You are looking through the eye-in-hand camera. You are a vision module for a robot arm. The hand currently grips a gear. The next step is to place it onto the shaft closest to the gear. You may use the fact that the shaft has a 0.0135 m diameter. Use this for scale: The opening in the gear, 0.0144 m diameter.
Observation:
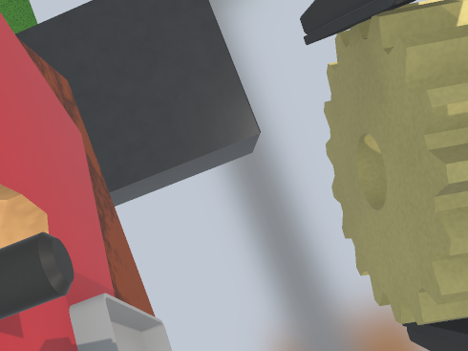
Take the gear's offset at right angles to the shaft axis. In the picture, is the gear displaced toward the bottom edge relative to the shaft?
Yes
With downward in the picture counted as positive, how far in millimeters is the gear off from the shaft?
+5 mm
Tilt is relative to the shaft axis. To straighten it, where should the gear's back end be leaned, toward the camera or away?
It should be leaned toward the camera.
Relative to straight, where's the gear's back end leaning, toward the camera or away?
It's leaning away from the camera.
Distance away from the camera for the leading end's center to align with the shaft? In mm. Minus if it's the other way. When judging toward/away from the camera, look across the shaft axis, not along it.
1
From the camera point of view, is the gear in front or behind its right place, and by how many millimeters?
In front, 1 mm
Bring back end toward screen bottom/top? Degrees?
Toward screen top, 11°
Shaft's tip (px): (63, 260)
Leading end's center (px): (370, 171)
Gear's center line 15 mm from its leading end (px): (453, 157)
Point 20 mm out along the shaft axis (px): (155, 224)
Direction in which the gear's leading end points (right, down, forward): [-0.98, 0.17, 0.06]
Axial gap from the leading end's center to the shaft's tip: 61 mm
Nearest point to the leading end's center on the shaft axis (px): (358, 146)
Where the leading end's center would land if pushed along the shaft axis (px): (70, 285)
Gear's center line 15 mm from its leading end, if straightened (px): (450, 141)
